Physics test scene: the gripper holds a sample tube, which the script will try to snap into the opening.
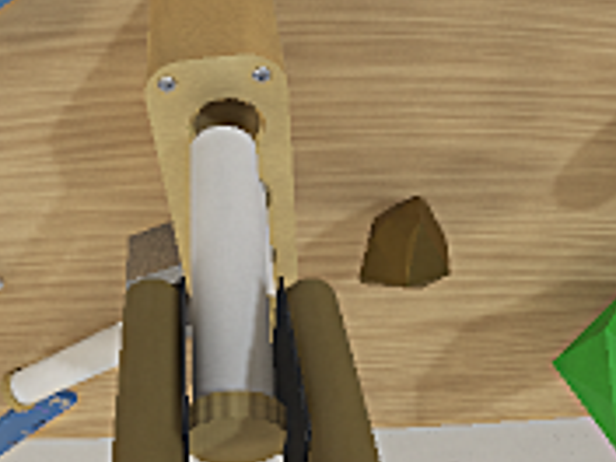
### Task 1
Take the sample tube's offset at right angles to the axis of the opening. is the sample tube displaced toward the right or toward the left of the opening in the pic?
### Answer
toward the left
